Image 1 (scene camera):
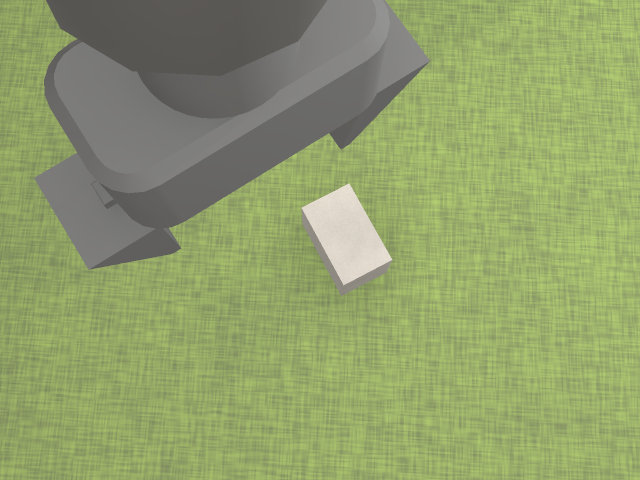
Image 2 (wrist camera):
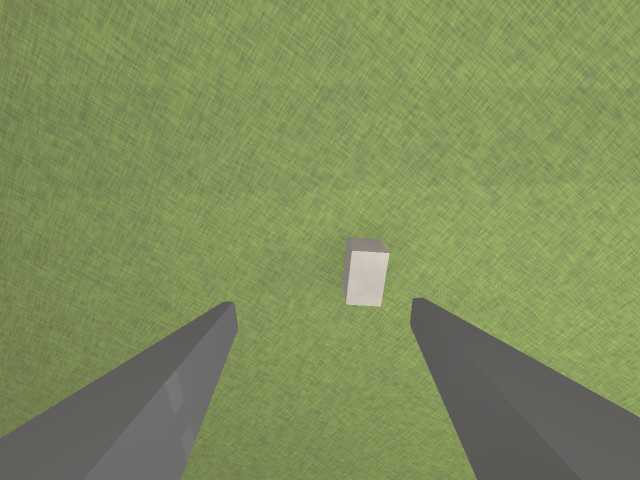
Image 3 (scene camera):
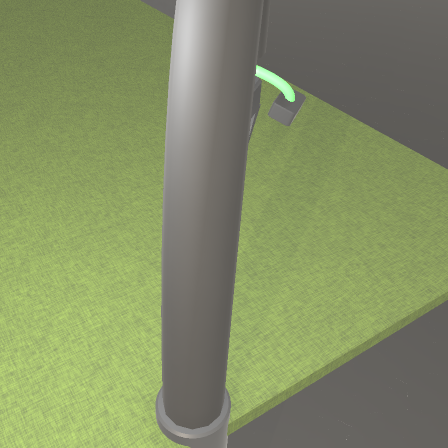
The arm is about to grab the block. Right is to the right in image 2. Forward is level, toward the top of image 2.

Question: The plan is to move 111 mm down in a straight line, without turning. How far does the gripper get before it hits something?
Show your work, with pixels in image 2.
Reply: Path of the gripper's tip: (323, 312) to (321, 241)
Height above the table: 125 mm to 14 mm
After 87 mm, a finger hits the block at (377, 252).
Answer: About 87 mm
